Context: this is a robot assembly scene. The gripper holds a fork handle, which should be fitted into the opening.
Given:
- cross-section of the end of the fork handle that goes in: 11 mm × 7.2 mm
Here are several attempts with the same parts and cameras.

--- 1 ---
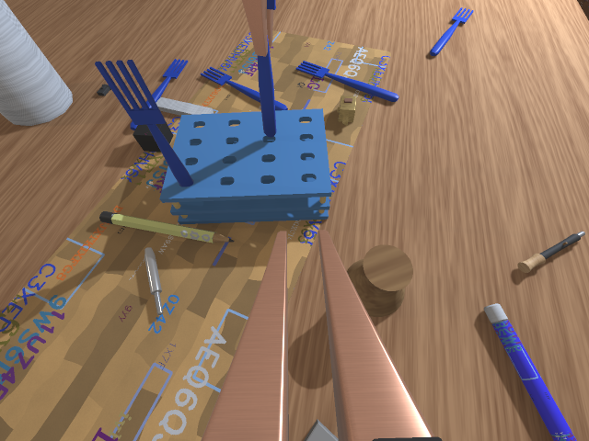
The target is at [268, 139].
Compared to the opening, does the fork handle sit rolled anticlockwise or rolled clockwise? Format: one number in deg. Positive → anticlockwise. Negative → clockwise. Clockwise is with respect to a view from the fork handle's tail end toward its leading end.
-16

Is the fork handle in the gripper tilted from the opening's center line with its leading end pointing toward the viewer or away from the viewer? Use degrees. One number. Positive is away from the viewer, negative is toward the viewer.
0

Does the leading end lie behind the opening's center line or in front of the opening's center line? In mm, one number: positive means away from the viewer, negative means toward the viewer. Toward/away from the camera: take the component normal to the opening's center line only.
0.3

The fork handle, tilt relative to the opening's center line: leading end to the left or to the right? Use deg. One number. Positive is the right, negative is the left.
-3

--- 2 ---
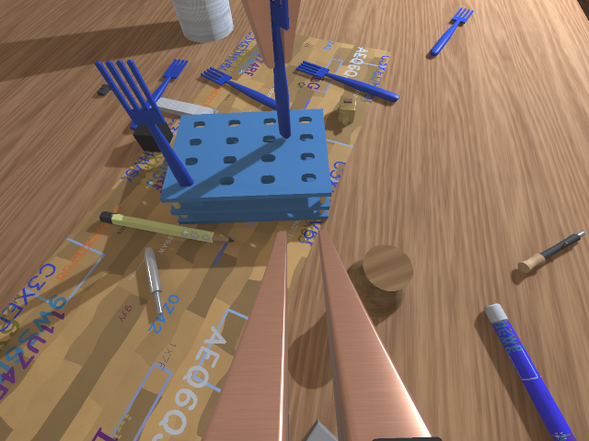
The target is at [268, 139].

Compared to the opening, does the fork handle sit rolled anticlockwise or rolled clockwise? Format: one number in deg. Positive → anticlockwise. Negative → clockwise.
-42

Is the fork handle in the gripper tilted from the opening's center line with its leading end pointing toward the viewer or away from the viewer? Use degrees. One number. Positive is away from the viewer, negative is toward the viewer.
7

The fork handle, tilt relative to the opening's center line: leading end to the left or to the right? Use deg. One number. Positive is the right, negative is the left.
1

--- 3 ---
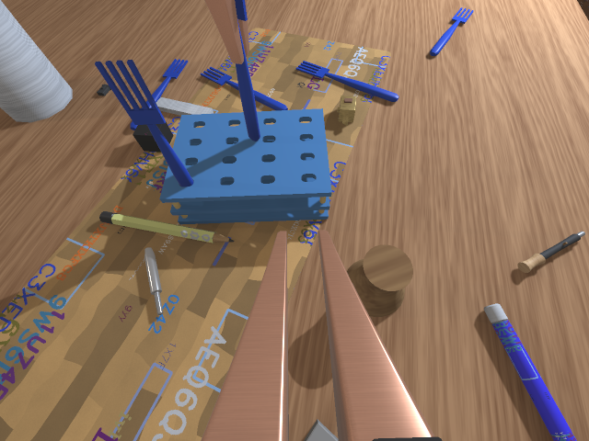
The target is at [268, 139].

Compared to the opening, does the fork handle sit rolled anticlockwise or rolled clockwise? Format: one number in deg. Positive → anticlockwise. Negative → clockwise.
-30

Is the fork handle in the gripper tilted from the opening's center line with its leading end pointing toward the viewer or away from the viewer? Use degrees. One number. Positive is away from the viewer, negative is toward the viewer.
0

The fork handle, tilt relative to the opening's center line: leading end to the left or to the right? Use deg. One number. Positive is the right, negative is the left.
-1

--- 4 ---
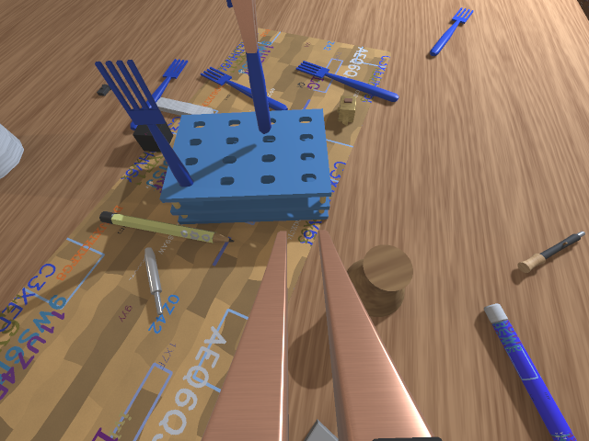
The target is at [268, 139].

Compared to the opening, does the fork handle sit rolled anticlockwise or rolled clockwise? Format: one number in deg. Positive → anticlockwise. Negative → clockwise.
28

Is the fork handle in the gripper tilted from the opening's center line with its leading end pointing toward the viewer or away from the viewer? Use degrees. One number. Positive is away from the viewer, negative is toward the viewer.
2

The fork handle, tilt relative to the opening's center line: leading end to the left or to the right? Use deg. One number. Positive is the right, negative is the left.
0

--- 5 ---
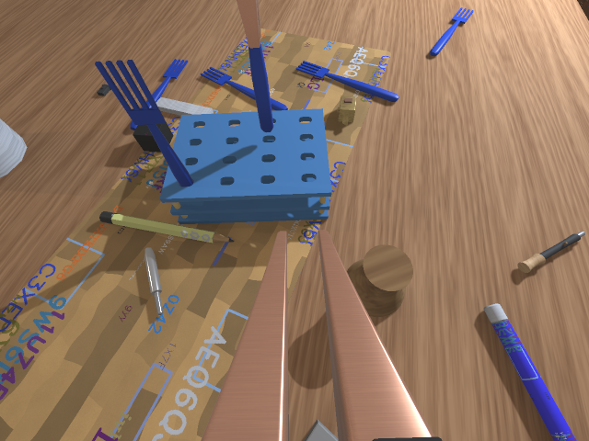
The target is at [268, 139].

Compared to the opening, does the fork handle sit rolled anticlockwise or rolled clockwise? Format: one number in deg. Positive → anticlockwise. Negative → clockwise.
0

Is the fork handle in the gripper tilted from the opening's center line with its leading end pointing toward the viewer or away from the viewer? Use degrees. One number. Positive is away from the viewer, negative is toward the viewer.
0

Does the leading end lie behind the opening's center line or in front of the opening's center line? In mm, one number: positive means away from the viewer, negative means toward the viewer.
0.0

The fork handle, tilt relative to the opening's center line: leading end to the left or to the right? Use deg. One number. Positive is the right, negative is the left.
0

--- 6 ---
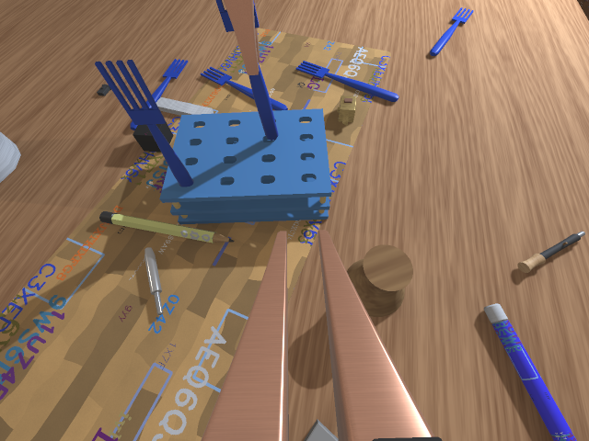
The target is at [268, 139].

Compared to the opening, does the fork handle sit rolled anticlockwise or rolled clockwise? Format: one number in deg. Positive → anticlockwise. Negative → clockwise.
0

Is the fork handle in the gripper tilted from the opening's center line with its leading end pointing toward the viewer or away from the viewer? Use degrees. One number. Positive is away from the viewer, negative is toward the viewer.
7

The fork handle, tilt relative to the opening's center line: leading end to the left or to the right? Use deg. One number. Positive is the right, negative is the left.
5

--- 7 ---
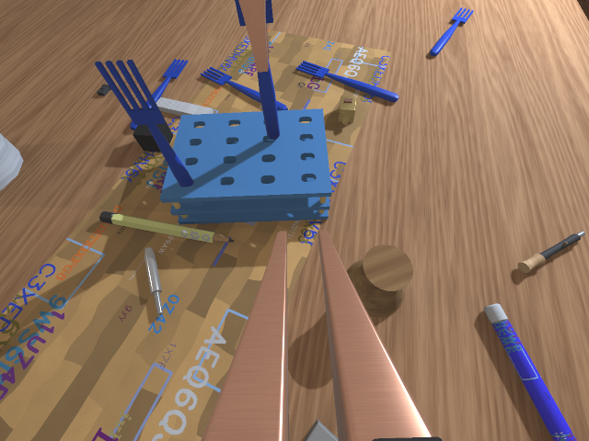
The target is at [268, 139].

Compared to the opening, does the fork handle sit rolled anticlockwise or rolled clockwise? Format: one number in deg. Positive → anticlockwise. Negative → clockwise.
5

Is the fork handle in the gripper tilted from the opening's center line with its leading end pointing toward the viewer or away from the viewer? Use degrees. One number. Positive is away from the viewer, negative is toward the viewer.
6

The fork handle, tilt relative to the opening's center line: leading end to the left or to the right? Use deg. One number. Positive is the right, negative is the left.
1

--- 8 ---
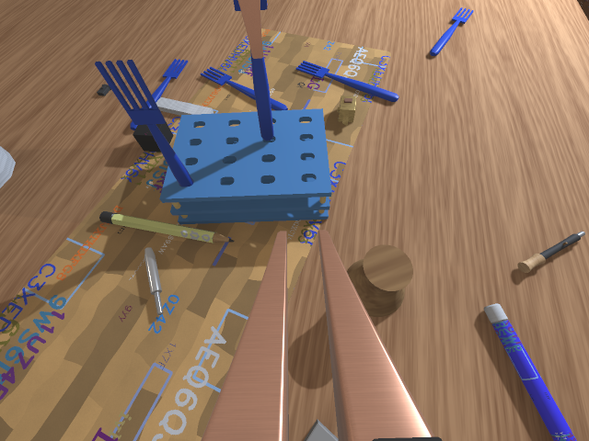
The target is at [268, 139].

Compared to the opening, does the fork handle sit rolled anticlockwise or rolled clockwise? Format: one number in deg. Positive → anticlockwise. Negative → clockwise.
1

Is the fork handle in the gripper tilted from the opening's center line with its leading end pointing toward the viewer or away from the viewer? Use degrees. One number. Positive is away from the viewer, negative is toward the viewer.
-3

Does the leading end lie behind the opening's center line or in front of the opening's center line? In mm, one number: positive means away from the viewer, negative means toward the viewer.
-1.8

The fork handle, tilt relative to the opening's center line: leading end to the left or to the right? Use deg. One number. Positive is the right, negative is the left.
-1
